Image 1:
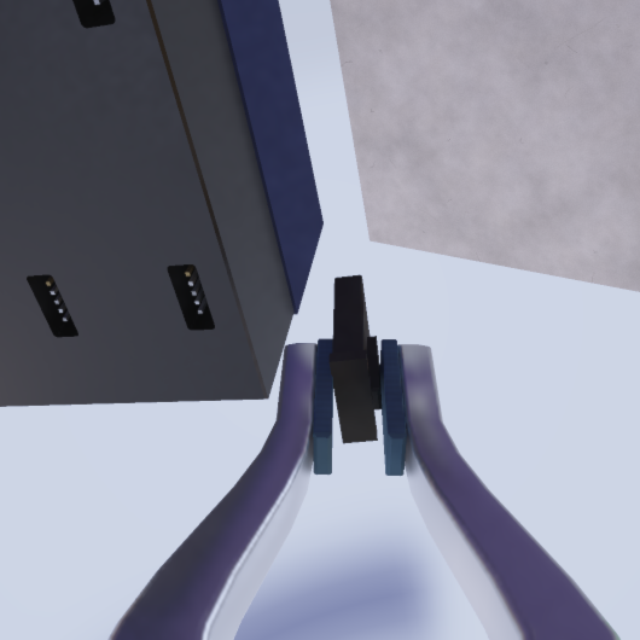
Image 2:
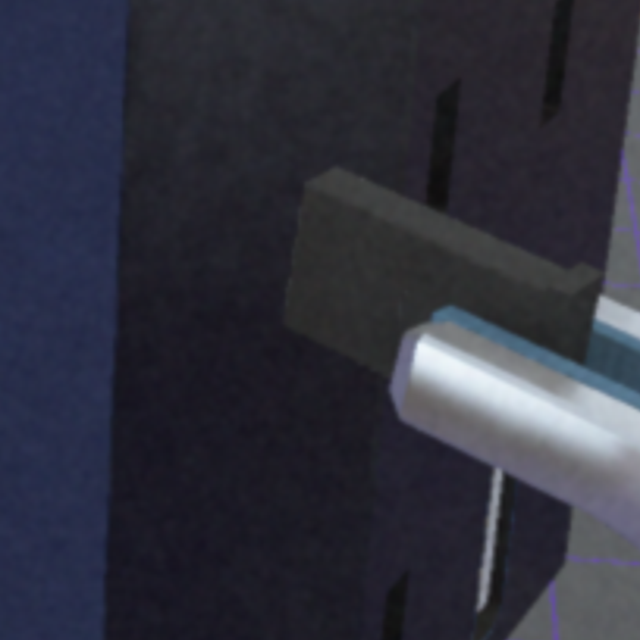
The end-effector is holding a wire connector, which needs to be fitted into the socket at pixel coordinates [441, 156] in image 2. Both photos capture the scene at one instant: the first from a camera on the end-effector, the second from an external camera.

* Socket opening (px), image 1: (191, 298)
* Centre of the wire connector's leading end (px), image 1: (352, 309)
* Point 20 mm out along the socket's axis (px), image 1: (154, 376)
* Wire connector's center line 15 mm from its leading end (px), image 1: (353, 363)
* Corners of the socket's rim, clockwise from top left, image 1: (165, 266), (194, 263), (216, 329), (188, 330)
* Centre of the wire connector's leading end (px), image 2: (307, 245)
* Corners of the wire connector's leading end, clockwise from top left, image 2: (302, 181), (335, 164), (312, 306), (279, 326)
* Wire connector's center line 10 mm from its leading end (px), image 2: (412, 295)
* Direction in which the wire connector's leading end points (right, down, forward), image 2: [-0.81, -0.36, 0.47]
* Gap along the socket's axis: 0.1 cm
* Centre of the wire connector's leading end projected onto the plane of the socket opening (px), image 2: (297, 242)
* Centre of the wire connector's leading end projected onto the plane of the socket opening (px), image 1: (353, 306)
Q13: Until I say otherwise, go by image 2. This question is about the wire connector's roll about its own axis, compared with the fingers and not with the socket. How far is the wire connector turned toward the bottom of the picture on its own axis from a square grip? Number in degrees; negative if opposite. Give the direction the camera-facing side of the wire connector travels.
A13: 8
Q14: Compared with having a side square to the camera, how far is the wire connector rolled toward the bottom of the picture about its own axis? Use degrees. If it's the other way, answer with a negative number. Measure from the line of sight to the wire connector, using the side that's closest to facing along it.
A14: 32
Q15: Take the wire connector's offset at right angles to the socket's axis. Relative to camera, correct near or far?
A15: Far
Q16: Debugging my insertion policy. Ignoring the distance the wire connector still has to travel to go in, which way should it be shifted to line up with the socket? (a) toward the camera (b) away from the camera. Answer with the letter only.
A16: b
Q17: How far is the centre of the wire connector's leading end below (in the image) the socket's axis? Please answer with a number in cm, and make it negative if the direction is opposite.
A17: 1.0
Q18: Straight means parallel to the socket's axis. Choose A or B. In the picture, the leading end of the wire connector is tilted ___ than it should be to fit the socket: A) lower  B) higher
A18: B
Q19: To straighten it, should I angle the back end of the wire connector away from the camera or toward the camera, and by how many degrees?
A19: Away from the camera, 5 degrees
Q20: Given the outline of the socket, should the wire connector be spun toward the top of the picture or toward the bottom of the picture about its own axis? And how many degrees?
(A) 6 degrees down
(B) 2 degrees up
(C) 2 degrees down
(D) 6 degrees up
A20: C
